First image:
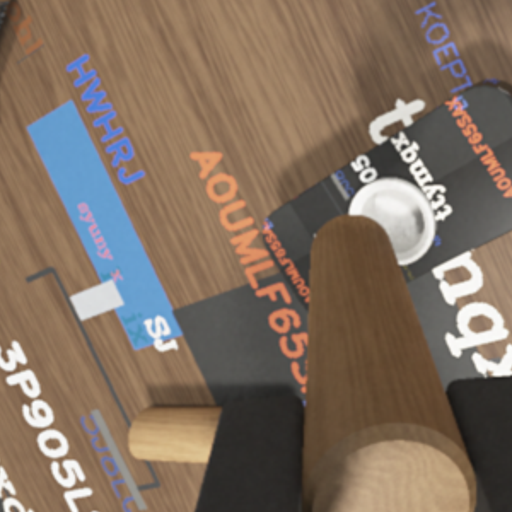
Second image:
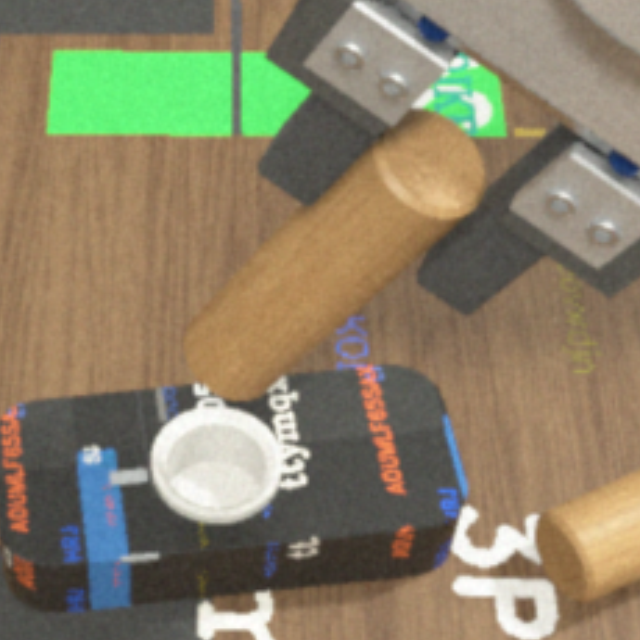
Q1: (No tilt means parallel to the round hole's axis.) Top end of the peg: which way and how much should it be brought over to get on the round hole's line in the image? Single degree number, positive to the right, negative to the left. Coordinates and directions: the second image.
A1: -23°
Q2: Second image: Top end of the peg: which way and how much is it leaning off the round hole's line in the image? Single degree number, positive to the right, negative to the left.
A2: 23°
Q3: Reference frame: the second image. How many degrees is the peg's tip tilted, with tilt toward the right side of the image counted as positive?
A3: -23°
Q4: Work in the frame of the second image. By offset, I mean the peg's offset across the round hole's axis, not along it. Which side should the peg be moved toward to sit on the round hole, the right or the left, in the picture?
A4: left
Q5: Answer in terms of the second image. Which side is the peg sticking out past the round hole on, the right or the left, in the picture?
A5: right
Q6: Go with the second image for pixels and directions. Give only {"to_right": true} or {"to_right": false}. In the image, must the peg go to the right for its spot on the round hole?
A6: {"to_right": false}
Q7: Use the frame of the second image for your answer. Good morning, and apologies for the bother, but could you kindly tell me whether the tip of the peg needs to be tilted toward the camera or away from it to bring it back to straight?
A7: Toward
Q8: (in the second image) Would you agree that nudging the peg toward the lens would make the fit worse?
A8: No
